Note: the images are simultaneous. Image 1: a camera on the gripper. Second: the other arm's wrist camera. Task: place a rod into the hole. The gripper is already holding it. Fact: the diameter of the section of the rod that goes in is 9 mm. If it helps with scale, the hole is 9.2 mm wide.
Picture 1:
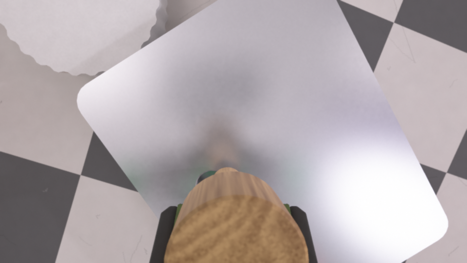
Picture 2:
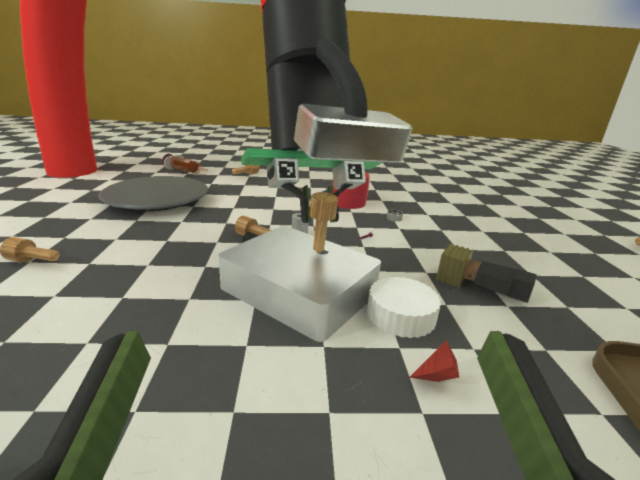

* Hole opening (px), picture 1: (211, 185)
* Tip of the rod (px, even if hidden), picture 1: (227, 181)
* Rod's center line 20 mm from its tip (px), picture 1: (230, 204)
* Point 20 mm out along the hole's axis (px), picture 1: (211, 214)
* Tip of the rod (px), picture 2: (318, 250)
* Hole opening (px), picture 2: (322, 251)
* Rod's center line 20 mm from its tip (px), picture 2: (321, 227)
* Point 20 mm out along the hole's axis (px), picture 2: (323, 228)
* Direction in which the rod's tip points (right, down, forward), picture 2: [-0.09, 0.88, 0.47]
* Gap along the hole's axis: 3.0 mm
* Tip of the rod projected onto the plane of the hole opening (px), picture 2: (318, 253)
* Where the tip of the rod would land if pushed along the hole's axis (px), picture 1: (226, 177)

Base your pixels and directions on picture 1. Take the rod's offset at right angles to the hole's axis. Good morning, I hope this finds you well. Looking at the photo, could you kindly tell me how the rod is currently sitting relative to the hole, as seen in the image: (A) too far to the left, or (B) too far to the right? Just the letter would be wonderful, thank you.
B

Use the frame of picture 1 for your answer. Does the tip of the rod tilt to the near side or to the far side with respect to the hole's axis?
Far side

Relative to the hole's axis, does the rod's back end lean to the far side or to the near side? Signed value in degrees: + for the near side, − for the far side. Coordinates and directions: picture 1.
4

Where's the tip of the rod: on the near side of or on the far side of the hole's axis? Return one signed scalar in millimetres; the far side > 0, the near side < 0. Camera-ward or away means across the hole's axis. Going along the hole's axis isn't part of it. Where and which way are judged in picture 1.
-2.1

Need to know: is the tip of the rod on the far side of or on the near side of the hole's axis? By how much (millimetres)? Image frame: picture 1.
2.1 mm to the near side

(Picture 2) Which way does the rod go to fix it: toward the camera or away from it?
Away from the camera, 4.0 mm.
